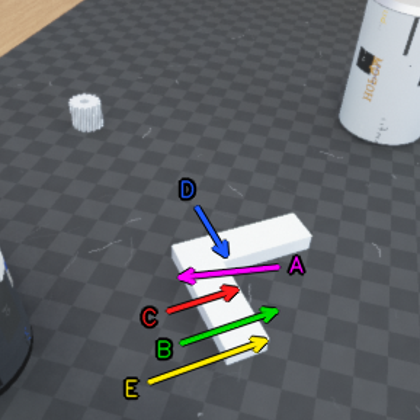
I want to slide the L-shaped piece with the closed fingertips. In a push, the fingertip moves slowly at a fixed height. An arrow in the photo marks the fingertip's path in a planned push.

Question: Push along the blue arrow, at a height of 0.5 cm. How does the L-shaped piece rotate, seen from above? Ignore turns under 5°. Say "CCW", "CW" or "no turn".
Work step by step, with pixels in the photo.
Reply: The push goes from [197, 207] to [225, 255].
In the photo, it goes mostly down.
The center of mass is at [235, 270].
The push's line passes through the center of mass.
Pushing down, through the center of mass, slides it with almost no turn.
Answer: no turn
